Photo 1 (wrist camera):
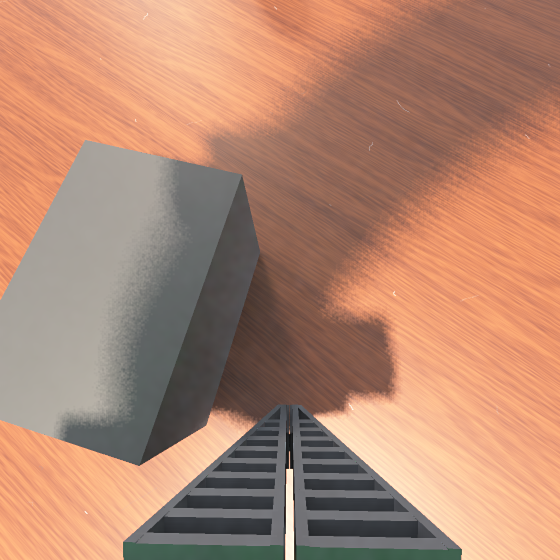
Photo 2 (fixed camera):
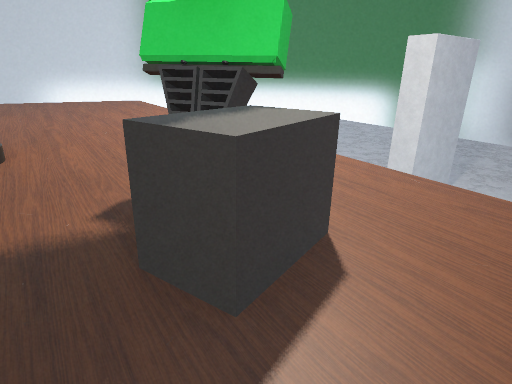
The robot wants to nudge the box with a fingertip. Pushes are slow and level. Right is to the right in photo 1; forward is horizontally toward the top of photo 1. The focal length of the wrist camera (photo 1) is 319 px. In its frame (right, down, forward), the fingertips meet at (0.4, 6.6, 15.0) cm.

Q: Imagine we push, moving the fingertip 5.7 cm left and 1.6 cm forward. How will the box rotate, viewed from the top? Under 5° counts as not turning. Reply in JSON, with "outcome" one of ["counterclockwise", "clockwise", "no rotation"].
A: {"outcome": "clockwise"}

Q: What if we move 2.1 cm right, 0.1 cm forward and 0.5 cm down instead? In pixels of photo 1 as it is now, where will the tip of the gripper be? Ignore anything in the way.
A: (332, 416)

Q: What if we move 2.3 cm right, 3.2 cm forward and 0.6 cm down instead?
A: (334, 351)

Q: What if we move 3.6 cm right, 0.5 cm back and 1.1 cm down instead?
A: (361, 428)
